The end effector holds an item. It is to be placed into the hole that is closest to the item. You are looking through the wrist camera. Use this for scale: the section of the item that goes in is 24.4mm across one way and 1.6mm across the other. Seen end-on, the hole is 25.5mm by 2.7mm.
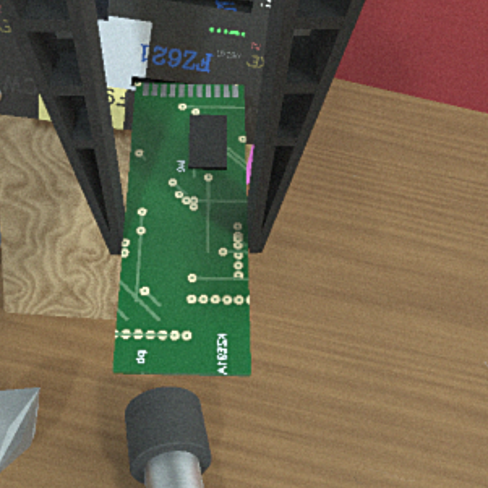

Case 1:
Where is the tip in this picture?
[189, 86]
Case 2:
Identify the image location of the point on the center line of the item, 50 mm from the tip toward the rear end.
[184, 282]
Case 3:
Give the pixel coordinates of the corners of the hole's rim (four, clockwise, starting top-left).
[131, 75], [234, 89], [231, 99], [130, 86]
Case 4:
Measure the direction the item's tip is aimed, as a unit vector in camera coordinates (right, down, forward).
[0.02, -0.89, 0.45]
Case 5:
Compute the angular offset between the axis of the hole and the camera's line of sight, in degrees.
25°
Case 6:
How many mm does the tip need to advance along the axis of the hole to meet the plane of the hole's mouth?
11.9 mm
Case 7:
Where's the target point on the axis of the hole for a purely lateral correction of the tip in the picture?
[185, 110]
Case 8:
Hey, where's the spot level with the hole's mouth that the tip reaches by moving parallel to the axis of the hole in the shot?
[186, 64]
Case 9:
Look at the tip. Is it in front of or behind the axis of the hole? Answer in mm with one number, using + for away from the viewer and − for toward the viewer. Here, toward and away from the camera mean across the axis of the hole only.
-5.7
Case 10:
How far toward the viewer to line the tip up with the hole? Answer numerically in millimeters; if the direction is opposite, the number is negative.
-5.7
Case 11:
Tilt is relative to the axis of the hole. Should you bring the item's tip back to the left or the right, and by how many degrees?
The left, 7°
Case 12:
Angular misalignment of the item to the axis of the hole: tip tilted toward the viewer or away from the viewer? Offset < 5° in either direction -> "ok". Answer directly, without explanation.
toward
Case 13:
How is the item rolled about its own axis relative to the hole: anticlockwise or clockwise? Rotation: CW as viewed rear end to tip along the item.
anticlockwise
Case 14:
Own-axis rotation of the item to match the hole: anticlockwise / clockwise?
clockwise
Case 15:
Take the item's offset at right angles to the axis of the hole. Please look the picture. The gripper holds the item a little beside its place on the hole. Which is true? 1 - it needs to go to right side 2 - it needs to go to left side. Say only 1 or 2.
2
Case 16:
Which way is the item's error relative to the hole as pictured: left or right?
Right
